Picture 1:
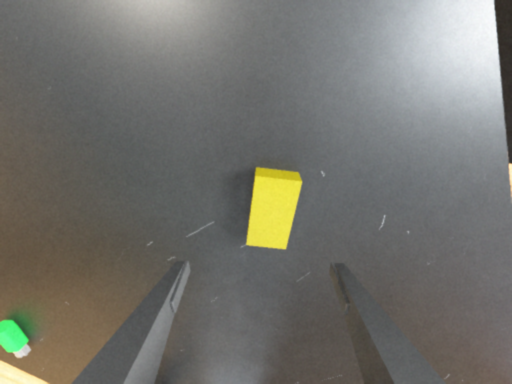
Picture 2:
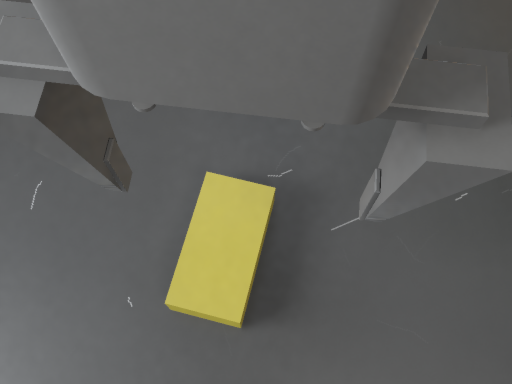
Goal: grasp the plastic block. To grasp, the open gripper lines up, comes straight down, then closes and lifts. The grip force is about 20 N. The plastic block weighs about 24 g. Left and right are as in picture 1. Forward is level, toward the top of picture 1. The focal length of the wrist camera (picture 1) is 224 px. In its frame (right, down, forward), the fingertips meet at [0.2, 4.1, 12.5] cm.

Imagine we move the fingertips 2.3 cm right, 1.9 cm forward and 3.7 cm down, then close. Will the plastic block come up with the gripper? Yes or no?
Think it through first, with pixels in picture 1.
Open fingertips: [235, 203] and [353, 203]
Their height above the table: 2.0 cm
Way in: clear.
Between the pads: nothing. They close 0.4 cm short of it.
Answer: No

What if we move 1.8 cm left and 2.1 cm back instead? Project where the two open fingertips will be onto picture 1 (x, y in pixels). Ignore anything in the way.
[165, 290] and [294, 291]

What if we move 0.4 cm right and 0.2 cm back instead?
[197, 268] and [336, 270]
